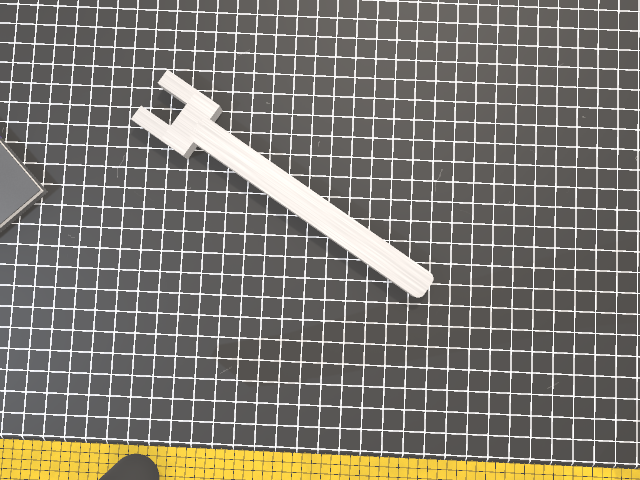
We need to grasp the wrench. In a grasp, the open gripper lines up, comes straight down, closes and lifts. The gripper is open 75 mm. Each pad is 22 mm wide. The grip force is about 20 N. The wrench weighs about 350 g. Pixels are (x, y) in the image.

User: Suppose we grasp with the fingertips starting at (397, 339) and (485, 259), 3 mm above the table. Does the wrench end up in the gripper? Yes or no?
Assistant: No
